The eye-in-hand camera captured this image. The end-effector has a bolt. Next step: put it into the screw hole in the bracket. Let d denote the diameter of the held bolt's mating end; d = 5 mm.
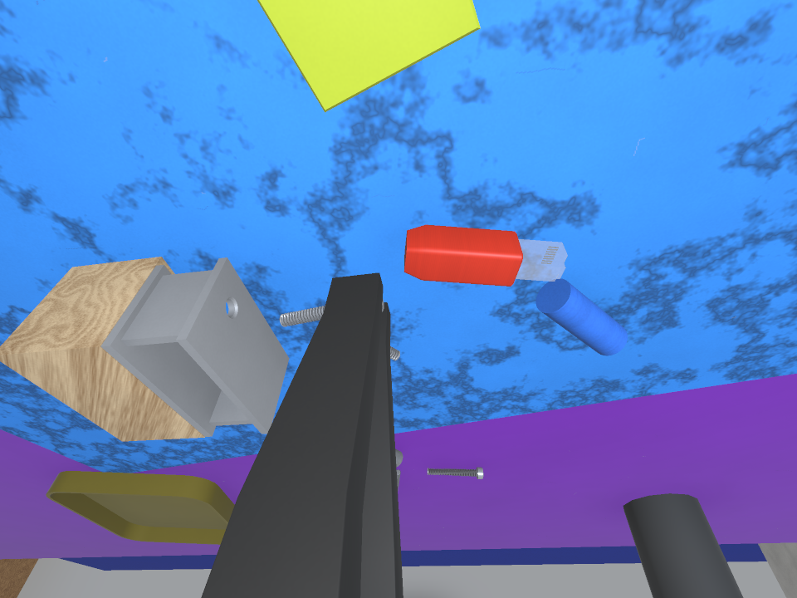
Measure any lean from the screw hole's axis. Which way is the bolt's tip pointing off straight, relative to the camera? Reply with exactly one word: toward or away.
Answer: away
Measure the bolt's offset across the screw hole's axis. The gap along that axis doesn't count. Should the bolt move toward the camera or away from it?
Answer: toward
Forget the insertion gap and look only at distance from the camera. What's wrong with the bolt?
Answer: Too far from the camera.
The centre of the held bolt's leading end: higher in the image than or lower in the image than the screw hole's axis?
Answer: Lower
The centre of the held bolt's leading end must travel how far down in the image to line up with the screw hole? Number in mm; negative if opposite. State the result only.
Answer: -6
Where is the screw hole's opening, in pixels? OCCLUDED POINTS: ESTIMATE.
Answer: (231, 307)
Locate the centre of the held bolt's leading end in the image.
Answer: (282, 320)
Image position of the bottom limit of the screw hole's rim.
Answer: (232, 316)
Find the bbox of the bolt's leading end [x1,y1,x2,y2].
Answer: [279, 314, 286, 327]
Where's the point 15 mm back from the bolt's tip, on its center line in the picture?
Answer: (319, 313)
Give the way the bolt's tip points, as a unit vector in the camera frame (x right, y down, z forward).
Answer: [-0.95, 0.19, 0.25]
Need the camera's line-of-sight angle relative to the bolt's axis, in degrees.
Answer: 59°
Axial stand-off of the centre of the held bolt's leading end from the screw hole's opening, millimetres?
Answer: 13 mm
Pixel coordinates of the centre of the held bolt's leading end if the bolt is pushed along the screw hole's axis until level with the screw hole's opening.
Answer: (248, 323)
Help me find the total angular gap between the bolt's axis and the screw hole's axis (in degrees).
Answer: 9°
